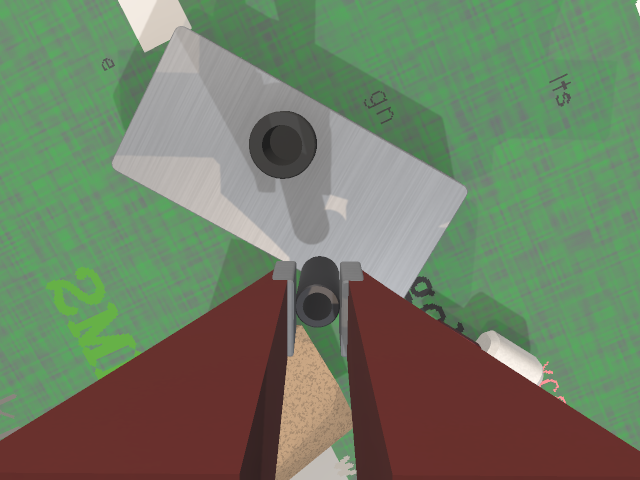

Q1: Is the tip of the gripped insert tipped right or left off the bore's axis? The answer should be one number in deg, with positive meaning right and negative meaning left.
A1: -0.8
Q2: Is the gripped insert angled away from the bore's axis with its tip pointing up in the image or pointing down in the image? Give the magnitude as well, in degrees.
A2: 0.6° up
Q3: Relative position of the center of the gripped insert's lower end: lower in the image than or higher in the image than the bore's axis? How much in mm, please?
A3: 40 mm lower
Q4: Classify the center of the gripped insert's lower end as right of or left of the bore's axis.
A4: Right
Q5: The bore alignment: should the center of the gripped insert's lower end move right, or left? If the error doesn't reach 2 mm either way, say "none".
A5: Left
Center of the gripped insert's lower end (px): [319, 274]
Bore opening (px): [282, 145]
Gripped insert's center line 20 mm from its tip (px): [318, 293]
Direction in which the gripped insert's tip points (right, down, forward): [0.02, -0.21, 0.98]
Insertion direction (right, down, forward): [0.03, -0.20, 0.98]
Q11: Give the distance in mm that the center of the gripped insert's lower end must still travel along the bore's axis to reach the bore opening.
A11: Can't tell exactly from nearly end-on: probably 0 to 13 mm. A look from the side would help.
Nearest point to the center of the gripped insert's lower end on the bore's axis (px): [280, 146]
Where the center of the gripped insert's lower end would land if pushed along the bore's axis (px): [320, 271]
